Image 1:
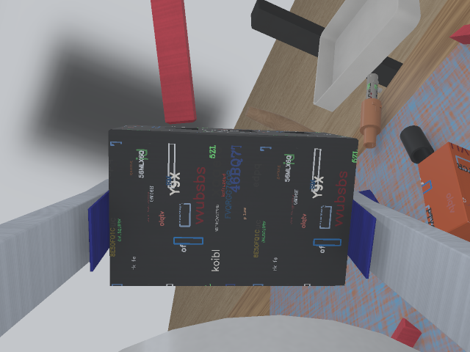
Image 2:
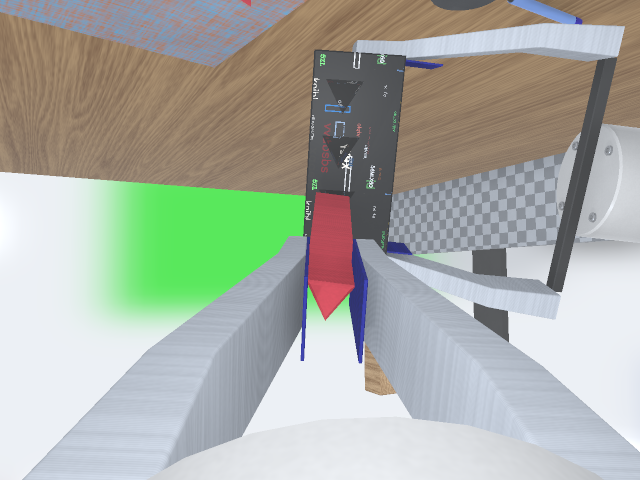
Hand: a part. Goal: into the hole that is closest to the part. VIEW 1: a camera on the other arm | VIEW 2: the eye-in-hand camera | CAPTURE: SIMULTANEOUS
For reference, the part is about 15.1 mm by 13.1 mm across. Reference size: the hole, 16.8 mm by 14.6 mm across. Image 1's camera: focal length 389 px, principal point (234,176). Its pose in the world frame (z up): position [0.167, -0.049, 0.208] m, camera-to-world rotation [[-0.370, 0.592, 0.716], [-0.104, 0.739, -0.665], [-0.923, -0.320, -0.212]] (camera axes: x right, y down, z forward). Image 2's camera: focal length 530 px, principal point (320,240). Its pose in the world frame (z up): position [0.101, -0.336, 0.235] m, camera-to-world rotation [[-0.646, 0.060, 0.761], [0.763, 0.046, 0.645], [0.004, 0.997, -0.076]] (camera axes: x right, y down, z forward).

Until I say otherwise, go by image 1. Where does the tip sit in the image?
(185,122)

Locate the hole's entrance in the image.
(186,128)

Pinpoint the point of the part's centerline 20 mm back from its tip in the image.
(180,75)

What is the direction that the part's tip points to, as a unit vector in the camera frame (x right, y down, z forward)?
[0.09, 0.98, 0.17]

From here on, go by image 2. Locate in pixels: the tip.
(331,202)

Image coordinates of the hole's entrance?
(336,200)

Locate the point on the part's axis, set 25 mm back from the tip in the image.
(330,220)

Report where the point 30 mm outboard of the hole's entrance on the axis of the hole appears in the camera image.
(337,213)

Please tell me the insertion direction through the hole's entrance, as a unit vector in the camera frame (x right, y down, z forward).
[0.01, -0.24, 0.97]

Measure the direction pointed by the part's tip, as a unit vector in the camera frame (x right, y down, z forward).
[0.03, -0.37, 0.93]

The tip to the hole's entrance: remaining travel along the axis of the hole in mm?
2.4 mm

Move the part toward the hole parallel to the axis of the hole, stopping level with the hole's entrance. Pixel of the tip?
(331,201)

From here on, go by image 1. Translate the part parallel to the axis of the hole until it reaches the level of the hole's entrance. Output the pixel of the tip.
(185,128)

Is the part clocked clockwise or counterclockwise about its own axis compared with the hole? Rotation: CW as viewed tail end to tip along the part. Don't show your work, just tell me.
clockwise

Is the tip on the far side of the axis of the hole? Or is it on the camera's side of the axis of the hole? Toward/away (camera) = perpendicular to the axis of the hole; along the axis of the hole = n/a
far side

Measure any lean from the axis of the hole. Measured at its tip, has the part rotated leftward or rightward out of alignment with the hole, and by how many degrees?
Rightward, 7.7°

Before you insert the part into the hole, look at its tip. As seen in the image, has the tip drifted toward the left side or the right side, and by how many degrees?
The right side, 7.7 degrees
